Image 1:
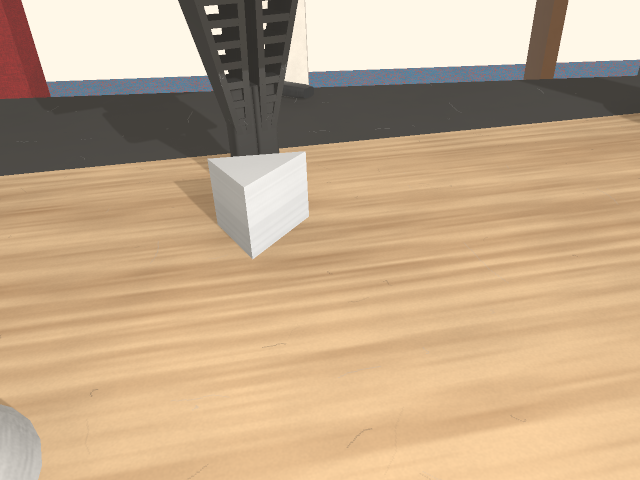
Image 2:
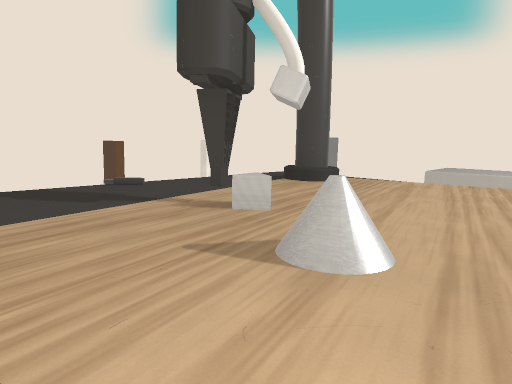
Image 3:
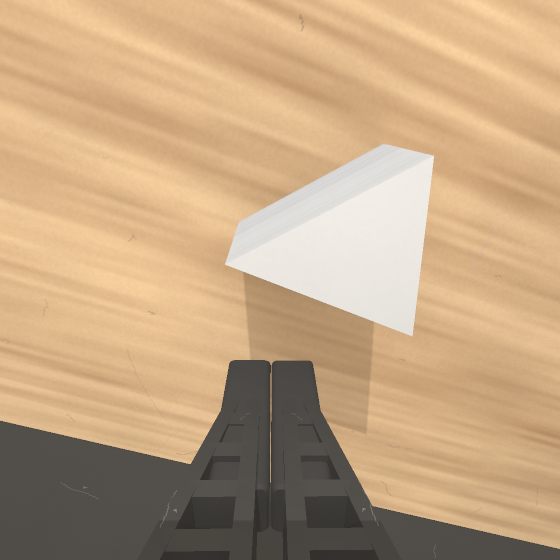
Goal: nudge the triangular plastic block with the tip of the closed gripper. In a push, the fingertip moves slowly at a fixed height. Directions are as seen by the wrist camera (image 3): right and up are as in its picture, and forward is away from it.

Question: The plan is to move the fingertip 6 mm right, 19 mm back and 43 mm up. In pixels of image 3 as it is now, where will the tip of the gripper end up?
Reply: [302, 180]

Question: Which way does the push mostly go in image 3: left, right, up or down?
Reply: up

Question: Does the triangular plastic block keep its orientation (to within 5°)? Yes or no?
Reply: No
